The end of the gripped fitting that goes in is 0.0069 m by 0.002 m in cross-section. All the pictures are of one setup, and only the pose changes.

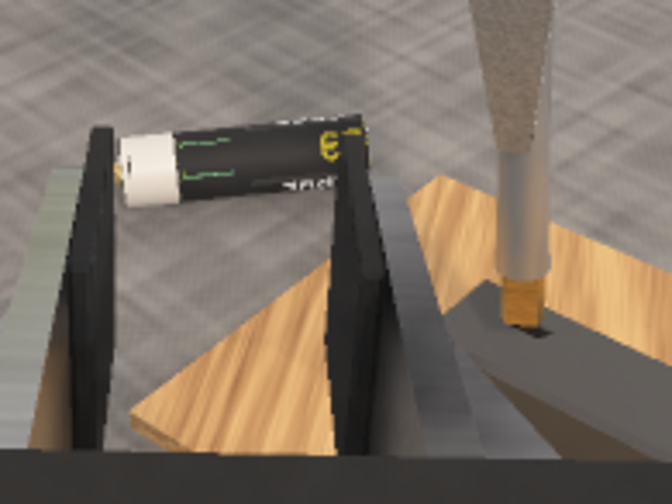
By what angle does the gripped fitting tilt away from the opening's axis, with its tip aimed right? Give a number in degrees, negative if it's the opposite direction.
2.8
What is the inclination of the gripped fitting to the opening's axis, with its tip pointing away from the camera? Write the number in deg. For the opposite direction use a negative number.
2.5
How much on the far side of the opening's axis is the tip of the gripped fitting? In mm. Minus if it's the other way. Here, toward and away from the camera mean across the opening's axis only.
-8.0
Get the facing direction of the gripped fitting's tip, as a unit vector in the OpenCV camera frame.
[0.11, 0.76, 0.64]

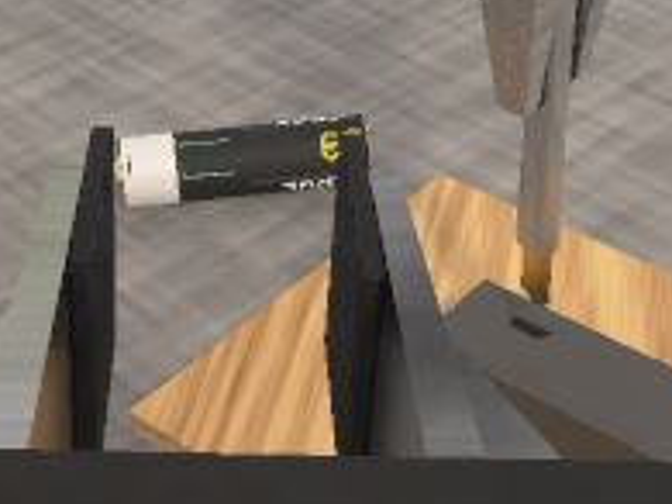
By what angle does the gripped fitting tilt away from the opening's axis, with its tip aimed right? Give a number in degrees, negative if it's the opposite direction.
0.7
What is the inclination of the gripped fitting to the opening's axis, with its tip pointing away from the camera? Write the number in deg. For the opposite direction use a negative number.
1.1
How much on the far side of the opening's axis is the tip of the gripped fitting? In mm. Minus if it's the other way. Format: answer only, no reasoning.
-2.3
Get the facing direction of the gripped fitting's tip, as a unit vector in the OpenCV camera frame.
[0.06, 0.77, 0.63]

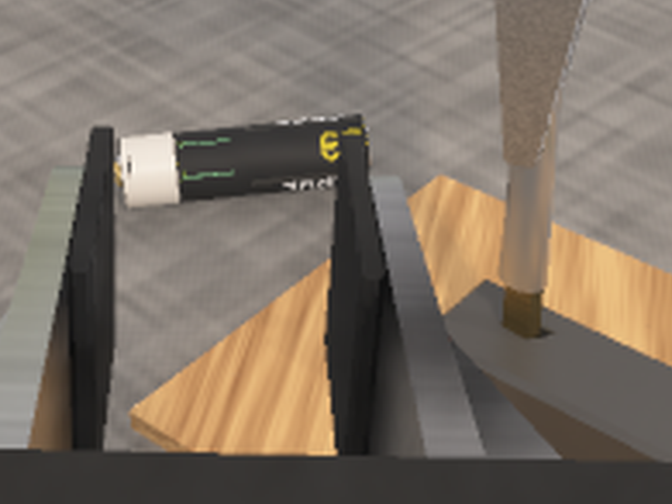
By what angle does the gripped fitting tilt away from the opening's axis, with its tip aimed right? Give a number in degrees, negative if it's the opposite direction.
-0.3
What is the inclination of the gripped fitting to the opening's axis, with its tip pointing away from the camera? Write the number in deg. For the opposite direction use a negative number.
1.0
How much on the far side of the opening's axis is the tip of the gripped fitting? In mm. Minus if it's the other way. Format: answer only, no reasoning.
-1.4
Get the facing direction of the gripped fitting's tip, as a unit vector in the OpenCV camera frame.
[0.05, 0.77, 0.64]

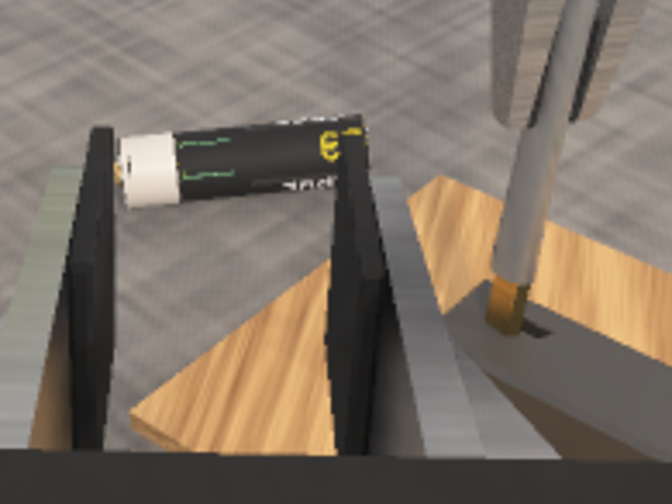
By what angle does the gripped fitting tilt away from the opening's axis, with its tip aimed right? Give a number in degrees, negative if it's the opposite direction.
-7.0
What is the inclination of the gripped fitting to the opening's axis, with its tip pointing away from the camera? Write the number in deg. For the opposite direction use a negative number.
-7.1
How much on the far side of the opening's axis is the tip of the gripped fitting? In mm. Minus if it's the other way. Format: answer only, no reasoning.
-1.2
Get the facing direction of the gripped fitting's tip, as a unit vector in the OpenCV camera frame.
[-0.09, 0.84, 0.54]

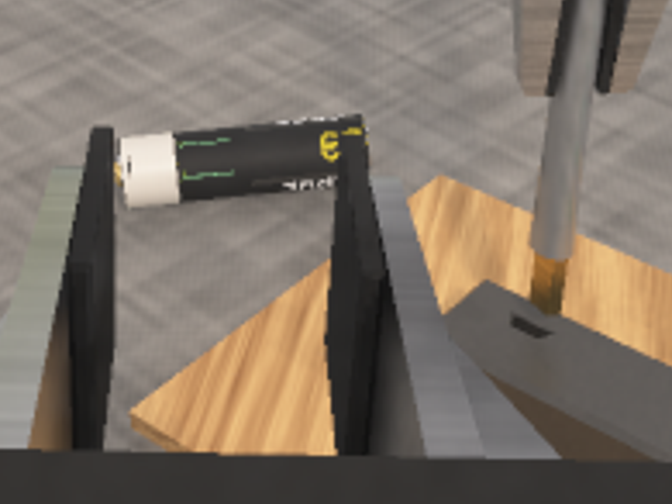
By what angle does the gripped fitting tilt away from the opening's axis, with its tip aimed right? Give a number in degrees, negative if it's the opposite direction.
-2.2
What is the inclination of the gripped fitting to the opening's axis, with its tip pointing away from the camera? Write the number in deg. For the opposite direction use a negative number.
-8.6
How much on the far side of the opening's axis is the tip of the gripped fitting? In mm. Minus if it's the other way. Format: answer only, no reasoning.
-0.5
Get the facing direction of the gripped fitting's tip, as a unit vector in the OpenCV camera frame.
[-0.02, 0.86, 0.51]

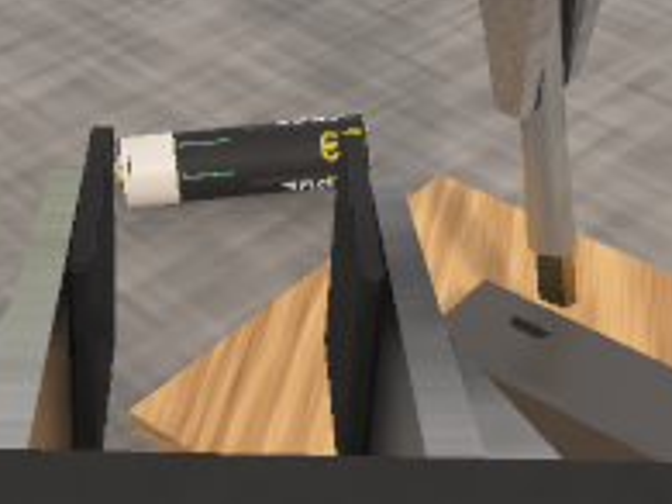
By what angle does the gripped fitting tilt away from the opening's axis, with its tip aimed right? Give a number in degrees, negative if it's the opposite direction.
7.5
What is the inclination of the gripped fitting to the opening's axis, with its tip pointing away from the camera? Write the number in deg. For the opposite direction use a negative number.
-4.1
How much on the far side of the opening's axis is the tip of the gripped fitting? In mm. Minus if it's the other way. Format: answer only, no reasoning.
4.0
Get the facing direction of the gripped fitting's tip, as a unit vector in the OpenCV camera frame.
[0.16, 0.83, 0.54]

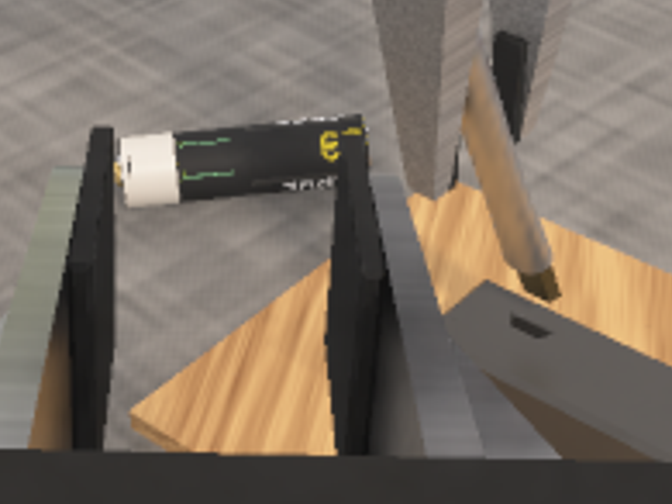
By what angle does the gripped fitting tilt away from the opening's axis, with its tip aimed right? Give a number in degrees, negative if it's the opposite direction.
12.8
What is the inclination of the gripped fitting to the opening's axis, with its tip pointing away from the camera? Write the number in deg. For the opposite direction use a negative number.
19.8
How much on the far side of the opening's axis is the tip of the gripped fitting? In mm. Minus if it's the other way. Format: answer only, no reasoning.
-0.9
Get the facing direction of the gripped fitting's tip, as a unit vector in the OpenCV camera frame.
[0.33, 0.53, 0.78]

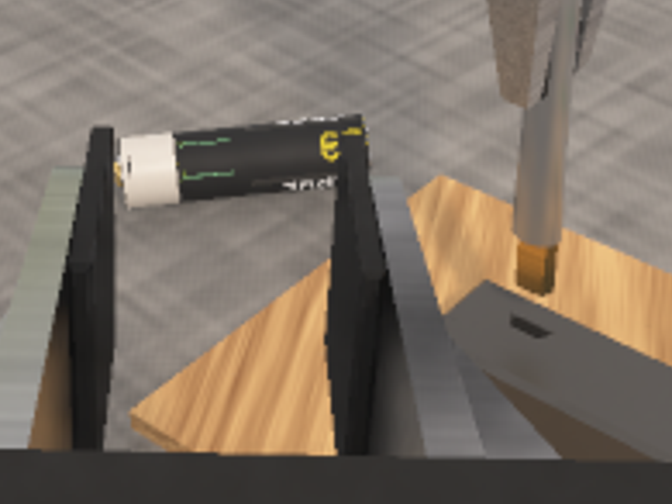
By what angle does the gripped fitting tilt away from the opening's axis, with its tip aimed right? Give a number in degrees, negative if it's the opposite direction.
0.0
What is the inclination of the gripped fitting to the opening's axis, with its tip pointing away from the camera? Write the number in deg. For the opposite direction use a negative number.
0.0
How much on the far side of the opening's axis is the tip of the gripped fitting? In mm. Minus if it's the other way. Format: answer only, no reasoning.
0.0
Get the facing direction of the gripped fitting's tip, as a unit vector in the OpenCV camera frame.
[0.05, 0.78, 0.62]
